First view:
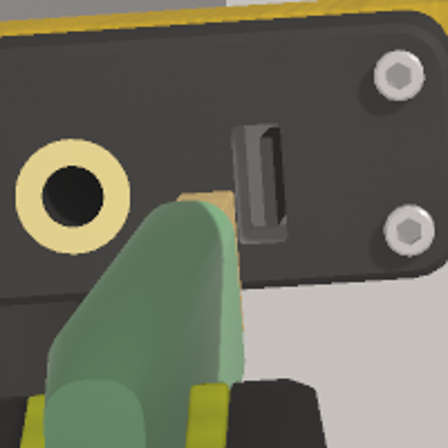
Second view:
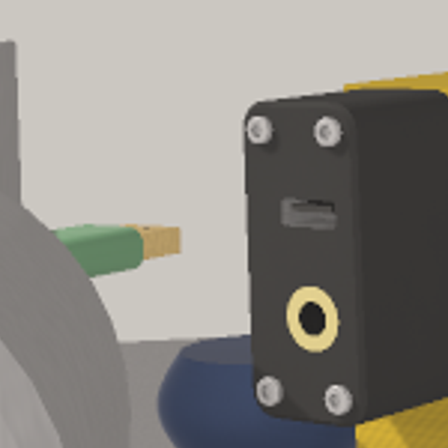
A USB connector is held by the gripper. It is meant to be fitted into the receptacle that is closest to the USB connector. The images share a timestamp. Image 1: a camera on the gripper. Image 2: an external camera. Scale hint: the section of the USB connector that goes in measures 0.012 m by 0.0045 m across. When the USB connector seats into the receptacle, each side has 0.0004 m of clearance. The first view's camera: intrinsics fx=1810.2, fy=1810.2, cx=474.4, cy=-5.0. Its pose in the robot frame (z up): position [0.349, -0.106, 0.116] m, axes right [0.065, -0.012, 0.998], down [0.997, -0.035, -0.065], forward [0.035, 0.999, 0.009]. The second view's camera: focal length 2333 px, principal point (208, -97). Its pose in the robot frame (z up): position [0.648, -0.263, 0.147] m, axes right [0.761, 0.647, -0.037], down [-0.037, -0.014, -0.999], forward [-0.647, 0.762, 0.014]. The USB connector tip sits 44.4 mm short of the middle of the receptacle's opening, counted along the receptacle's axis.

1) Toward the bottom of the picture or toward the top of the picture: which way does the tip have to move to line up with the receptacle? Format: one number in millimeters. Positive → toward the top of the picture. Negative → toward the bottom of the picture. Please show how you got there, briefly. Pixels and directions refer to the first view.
Tip at (211, 263), receptacle at (259, 184)
Gap along the axis ≈ 44.4 mm
Pushed straight in, it lands at (267, 187)
Its miss has a component of 3.6 px toward the bottom of the picture
Scale that way ≈ 9.33 px/mm
Offset = 3.6 / 9.33 = 0.4 mm
Answer: +0.4

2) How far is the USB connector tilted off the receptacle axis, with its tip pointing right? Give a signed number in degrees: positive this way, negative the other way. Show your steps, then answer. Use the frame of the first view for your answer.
Tip at (211, 263)
30 mm back along its center line: (157, 369)
If it were straight, that would be at (150, 347)
The difference has a component of 6.7 px right
At about 15.24 px/mm, that's 6.7 / 15.24 = 0.4 mm
Its back end leans asin(0.4 / 30) = 1° that way, so its tip points left
Answer: -1

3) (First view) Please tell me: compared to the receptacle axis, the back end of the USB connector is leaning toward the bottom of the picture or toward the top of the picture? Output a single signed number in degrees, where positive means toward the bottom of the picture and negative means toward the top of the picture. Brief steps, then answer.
Tip at (211, 263)
30 mm back along its center line: (157, 369)
If it were straight, that would be at (150, 347)
The difference has a component of 22.5 px toward the bottom of the picture
At about 15.1 px/mm, that's 22.5 / 15.1 = 1.5 mm
Its back end leans asin(1.5 / 30) = 3° that way, so its tip points toward the top of the picture
Answer: +3

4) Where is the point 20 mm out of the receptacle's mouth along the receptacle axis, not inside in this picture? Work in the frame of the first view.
(237, 213)

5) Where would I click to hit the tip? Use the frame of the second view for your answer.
(154, 238)

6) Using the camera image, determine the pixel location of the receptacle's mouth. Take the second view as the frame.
(308, 213)

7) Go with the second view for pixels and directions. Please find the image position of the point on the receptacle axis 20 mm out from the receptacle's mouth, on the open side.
(241, 226)

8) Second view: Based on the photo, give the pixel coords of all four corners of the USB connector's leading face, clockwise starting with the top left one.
(127, 223), (181, 227), (181, 253), (128, 249)

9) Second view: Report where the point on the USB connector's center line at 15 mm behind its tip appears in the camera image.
(99, 248)

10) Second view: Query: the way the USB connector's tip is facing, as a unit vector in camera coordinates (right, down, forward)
[0.61, 0.00, 0.79]

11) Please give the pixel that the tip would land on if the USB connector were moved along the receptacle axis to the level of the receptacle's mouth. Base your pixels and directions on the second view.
(310, 209)
